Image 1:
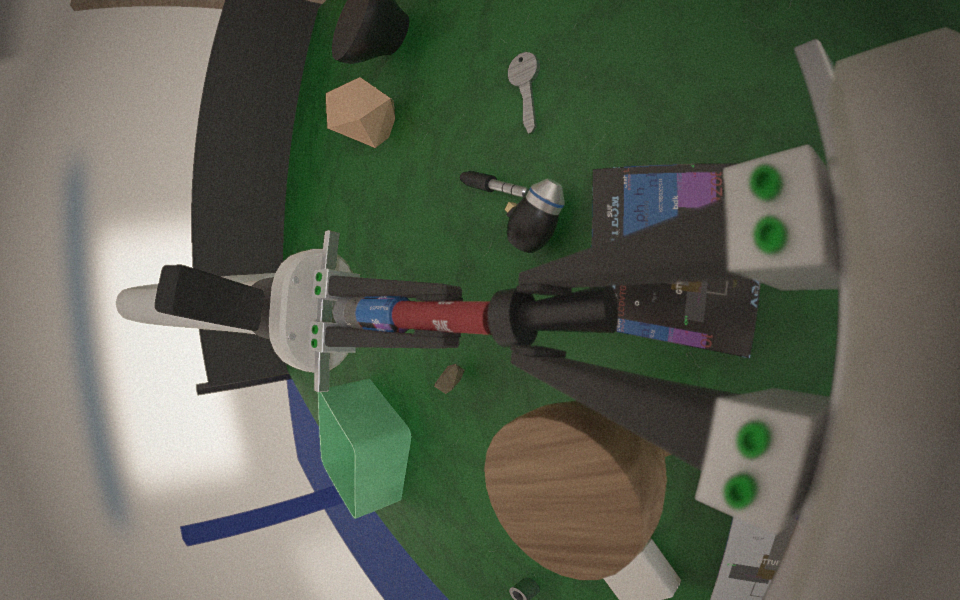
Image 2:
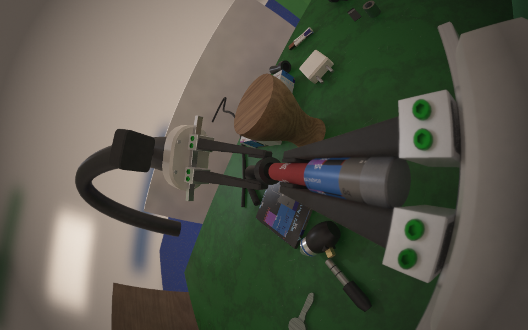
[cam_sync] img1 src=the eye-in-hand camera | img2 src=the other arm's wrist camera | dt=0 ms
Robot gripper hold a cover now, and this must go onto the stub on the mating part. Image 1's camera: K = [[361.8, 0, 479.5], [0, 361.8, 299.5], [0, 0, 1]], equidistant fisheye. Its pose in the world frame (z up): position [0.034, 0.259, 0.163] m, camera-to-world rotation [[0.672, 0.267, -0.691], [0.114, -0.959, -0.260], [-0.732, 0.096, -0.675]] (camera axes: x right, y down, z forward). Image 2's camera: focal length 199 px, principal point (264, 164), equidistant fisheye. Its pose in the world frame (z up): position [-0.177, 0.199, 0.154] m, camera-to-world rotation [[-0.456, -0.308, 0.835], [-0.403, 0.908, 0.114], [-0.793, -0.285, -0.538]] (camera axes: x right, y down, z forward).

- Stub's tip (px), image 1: (491, 318)
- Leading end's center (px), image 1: (504, 318)
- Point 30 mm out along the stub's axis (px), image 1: (563, 320)
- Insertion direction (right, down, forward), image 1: [-0.82, 0.00, 0.58]
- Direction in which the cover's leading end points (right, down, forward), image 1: [-0.80, 0.11, 0.60]
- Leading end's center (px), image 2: (271, 170)
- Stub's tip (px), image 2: (276, 171)
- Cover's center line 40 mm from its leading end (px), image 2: (253, 173)
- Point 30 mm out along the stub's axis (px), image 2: (262, 170)
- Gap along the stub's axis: 7 mm
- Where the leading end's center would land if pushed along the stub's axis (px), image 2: (274, 171)
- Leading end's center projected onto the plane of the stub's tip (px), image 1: (489, 318)

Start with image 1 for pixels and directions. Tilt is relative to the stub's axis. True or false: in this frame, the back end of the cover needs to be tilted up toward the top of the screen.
False

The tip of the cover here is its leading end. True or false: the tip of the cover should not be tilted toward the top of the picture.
False

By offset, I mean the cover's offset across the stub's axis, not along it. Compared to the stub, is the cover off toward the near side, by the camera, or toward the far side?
Toward the near side, 1 mm.

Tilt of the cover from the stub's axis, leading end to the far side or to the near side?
Far side

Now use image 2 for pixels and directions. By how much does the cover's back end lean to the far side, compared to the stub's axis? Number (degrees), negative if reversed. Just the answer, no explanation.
-2.2

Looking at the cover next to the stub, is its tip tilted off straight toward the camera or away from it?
Its tip is tilted off away from the camera.
